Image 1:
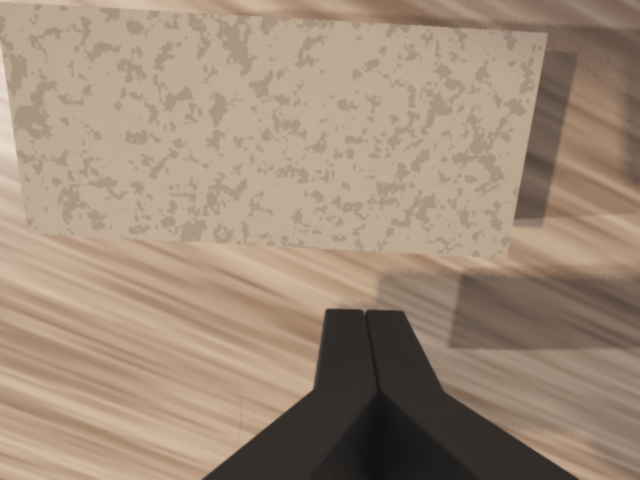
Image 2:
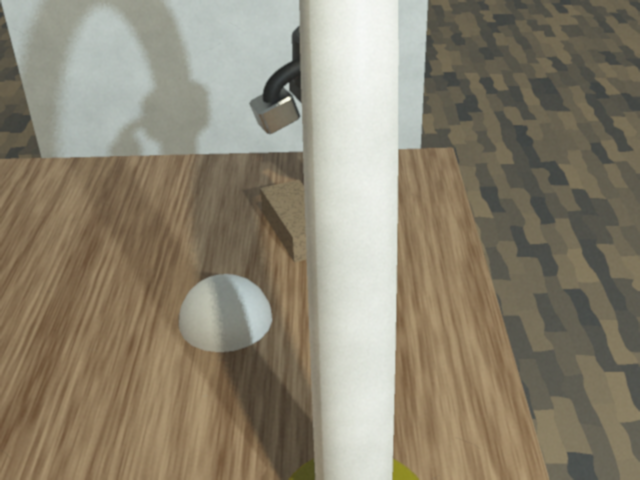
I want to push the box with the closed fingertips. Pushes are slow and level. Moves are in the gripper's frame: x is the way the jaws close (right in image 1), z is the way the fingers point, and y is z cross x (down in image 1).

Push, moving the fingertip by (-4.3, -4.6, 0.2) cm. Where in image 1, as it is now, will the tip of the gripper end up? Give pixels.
(146, 131)

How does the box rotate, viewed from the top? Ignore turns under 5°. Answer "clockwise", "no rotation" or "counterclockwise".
clockwise

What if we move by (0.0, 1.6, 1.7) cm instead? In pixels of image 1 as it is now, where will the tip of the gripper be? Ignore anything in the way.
(353, 372)
